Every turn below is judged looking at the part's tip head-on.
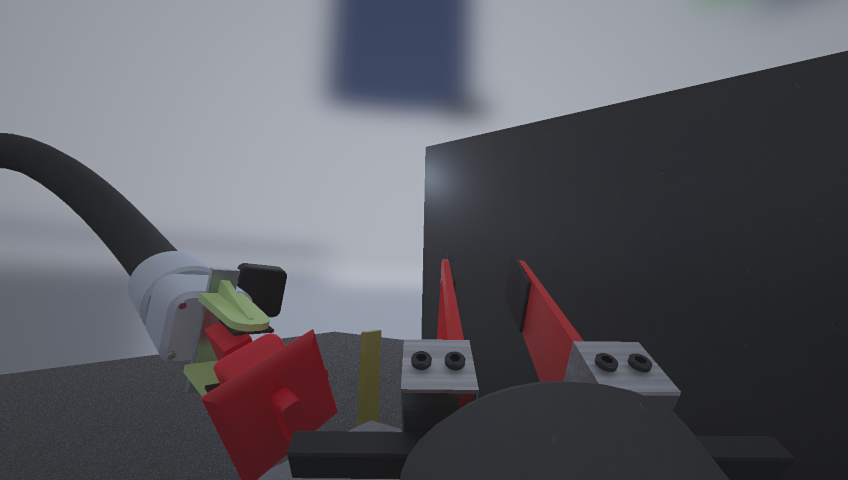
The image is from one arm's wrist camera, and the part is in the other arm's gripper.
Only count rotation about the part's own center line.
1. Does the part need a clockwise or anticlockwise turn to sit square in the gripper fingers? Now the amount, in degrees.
Clockwise, 29°
